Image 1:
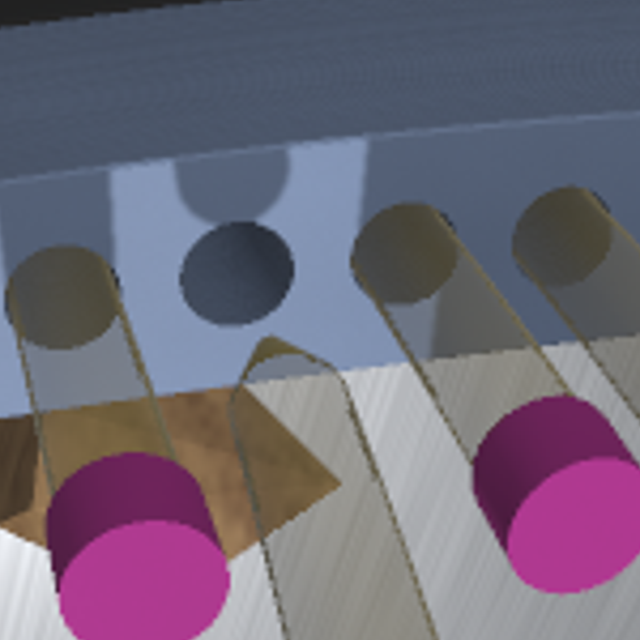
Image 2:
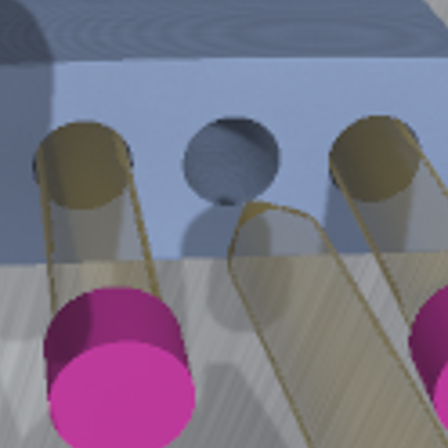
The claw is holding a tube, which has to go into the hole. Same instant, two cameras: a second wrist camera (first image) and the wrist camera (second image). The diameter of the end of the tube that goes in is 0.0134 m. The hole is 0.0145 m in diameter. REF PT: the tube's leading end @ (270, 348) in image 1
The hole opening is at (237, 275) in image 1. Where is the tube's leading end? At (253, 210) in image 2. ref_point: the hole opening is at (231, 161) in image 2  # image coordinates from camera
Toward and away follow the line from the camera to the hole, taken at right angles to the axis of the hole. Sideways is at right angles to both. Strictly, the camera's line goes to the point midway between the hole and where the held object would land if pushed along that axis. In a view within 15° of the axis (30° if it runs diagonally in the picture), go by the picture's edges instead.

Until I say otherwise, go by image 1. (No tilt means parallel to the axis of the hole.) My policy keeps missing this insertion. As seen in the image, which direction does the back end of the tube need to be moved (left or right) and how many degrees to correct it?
Right, 4 degrees

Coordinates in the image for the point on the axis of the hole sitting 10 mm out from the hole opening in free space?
(257, 314)

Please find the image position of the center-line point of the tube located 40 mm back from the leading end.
(341, 573)

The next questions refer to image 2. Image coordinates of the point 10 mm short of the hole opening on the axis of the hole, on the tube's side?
(244, 194)

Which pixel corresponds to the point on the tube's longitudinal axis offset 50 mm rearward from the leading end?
(372, 435)

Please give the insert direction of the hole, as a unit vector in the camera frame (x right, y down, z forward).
[0.00, -0.60, 0.80]

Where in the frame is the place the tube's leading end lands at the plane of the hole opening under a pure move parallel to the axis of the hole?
(232, 156)

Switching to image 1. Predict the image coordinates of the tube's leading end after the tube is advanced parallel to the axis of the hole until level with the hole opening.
(237, 281)
